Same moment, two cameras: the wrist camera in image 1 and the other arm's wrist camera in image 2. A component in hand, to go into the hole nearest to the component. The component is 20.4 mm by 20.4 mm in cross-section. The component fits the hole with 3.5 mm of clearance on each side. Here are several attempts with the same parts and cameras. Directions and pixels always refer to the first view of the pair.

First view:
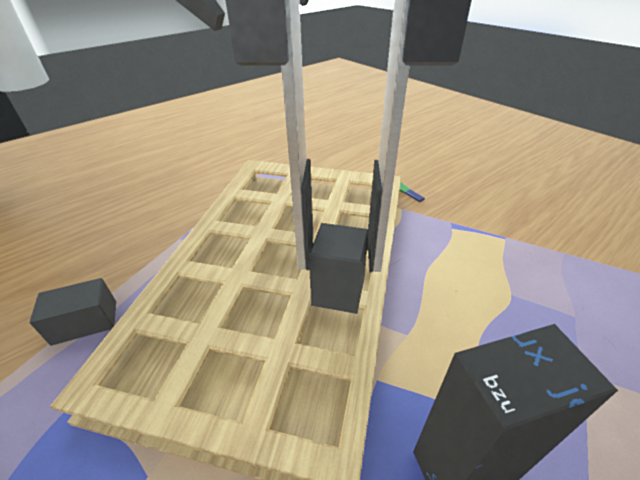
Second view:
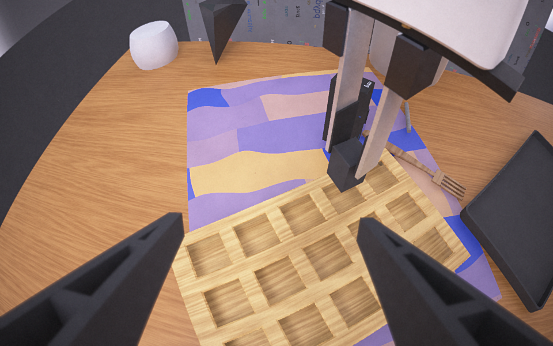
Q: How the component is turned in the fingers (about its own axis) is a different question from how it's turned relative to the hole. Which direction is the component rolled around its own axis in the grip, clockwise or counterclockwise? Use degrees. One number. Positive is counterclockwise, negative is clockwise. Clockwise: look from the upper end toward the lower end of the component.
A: -10
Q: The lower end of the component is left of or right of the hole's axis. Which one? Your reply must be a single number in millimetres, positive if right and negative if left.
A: 3
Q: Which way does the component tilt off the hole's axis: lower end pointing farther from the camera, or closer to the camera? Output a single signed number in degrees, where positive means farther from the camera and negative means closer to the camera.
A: 0
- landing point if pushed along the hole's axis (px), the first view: (337, 320)
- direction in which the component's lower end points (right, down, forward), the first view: [0.02, 0.76, 0.66]

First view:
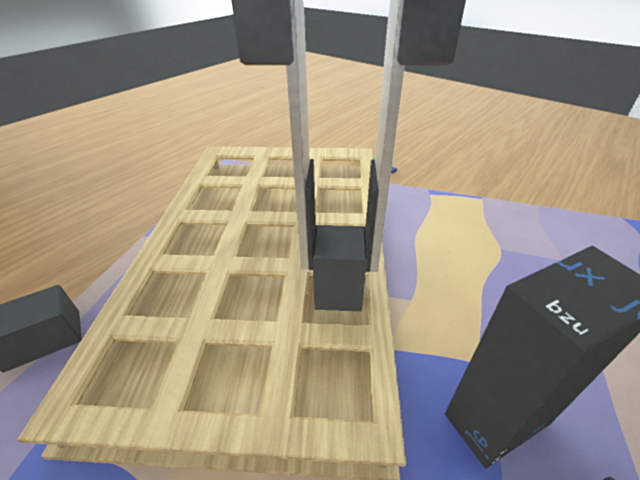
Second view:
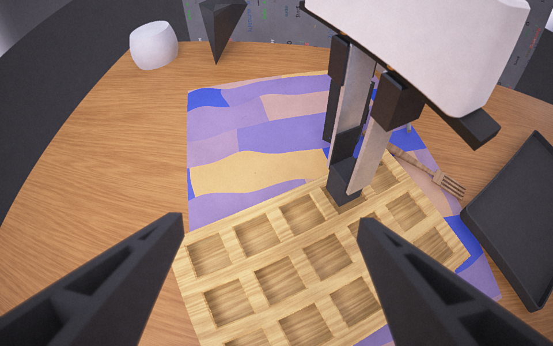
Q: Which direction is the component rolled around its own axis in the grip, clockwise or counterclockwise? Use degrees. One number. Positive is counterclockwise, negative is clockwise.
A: 0
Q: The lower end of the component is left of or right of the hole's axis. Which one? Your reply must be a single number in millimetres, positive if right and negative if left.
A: 1
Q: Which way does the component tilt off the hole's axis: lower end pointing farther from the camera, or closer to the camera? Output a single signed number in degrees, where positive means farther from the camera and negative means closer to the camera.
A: -1
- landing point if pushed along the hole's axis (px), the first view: (338, 294)
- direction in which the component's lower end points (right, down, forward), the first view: [0.02, 0.76, 0.65]
